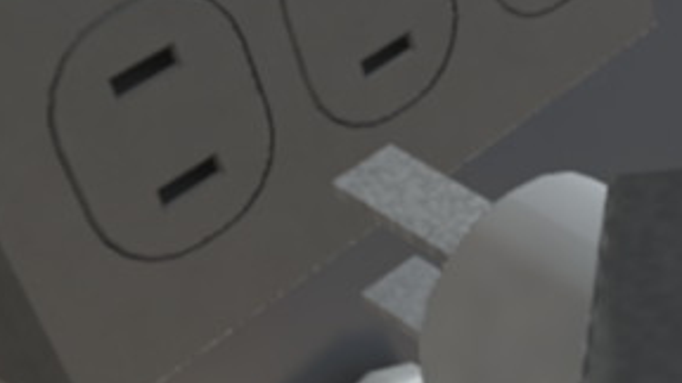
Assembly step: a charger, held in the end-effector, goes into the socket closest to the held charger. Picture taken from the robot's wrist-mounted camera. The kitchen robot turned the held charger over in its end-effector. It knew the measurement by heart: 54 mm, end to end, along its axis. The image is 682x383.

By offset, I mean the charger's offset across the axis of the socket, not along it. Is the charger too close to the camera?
No.

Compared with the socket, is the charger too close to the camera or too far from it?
Too far

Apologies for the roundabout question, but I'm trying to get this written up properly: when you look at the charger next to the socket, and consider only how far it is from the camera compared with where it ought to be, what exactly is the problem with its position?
It's too far from the camera

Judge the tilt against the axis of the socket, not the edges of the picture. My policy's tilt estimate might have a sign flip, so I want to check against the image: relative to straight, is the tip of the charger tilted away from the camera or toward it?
The tip is tilted toward the camera.

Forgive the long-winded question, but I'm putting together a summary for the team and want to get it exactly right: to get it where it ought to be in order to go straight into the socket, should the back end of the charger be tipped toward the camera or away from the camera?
Toward

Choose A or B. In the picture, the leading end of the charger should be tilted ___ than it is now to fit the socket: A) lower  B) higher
A

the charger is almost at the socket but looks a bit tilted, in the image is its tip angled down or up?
its tip is angled up.

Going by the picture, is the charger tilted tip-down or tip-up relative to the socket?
tip-up
